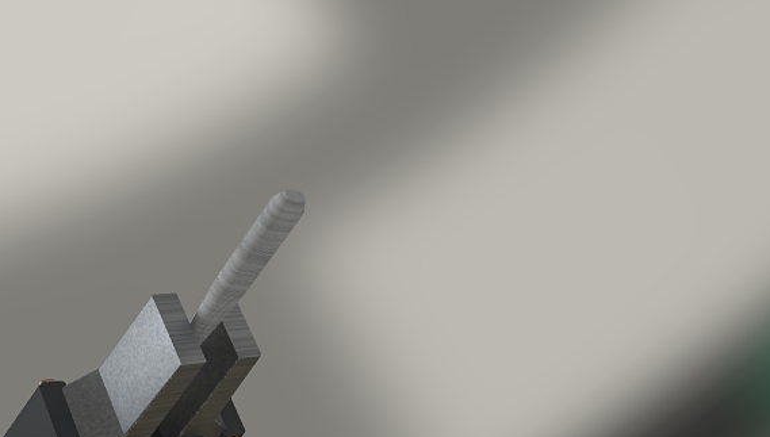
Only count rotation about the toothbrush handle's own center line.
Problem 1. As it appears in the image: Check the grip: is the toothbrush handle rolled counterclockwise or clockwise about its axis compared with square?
clockwise
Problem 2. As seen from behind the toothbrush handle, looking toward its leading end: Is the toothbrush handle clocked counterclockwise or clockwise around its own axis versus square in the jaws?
counterclockwise
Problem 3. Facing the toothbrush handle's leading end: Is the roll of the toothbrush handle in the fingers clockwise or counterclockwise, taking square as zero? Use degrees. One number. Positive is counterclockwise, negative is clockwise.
-12
